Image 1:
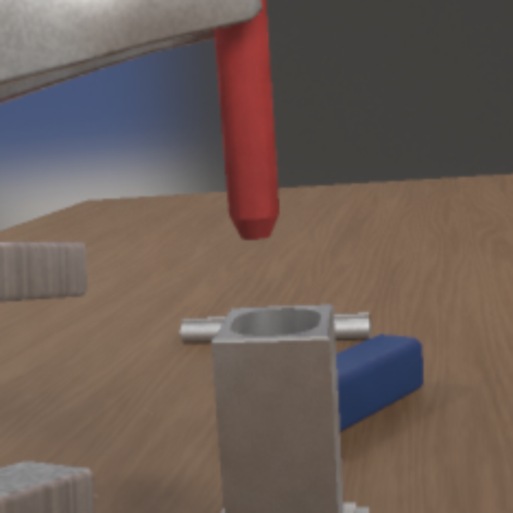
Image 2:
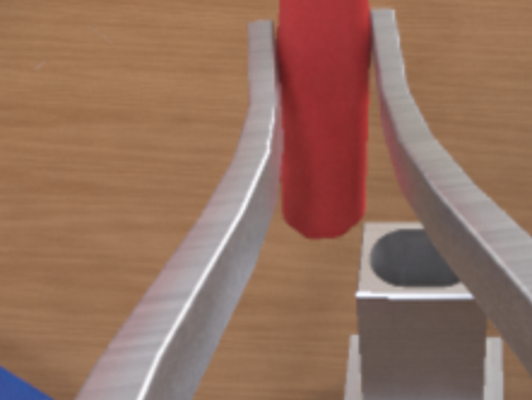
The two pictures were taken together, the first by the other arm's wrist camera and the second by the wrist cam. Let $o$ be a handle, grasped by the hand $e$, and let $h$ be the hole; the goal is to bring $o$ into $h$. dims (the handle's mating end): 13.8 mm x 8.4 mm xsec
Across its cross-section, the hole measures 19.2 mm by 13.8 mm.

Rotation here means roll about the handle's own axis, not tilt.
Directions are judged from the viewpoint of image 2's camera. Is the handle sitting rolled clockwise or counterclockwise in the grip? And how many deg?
0 deg
